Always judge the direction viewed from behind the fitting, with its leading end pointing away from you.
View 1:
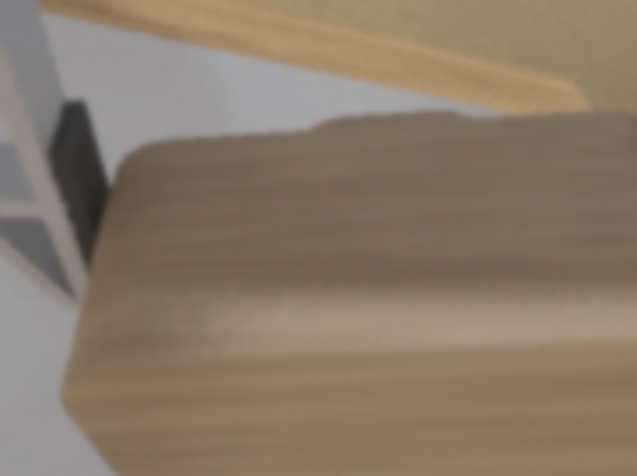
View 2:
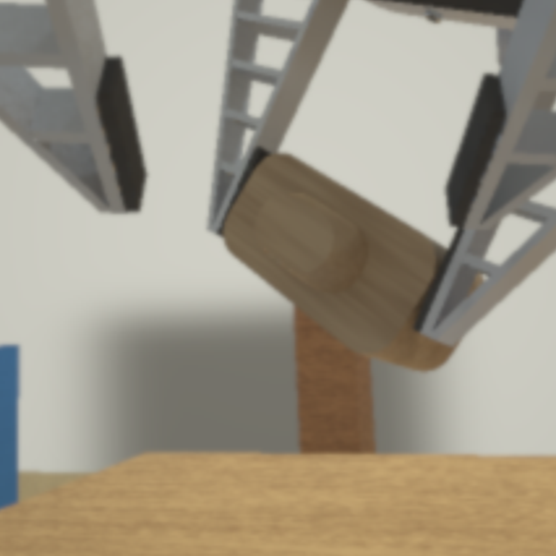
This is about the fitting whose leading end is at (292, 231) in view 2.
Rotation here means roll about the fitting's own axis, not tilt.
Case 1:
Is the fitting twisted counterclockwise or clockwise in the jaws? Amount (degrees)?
9 degrees counterclockwise
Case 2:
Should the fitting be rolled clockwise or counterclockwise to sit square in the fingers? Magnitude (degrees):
9 degrees clockwise
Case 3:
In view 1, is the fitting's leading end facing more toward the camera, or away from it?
Away
